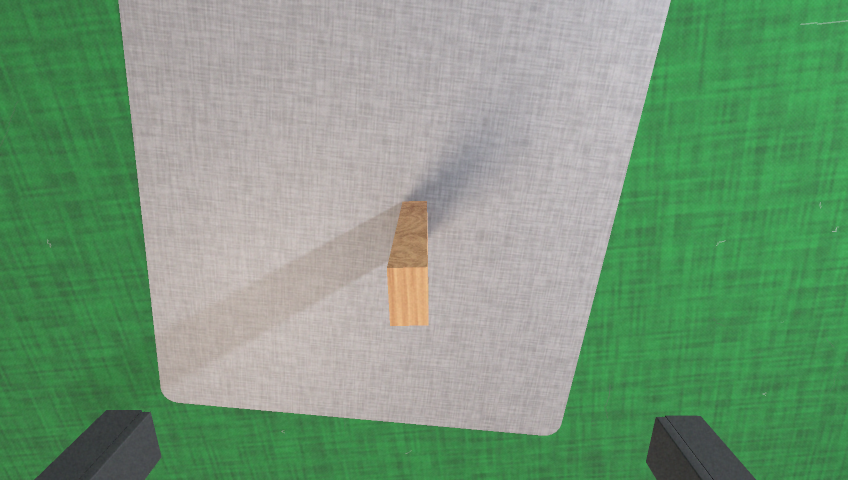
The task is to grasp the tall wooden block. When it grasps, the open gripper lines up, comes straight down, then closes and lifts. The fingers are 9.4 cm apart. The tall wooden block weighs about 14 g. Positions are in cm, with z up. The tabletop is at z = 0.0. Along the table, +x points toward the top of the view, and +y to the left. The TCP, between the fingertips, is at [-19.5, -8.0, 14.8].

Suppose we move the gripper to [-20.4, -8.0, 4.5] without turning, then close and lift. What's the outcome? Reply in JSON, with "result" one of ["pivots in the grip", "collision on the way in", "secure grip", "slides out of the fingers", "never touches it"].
{"result": "secure grip"}

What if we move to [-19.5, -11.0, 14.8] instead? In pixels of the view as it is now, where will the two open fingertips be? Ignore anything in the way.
[312, 434] and [805, 439]

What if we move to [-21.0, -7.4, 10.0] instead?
[241, 353] and [543, 356]
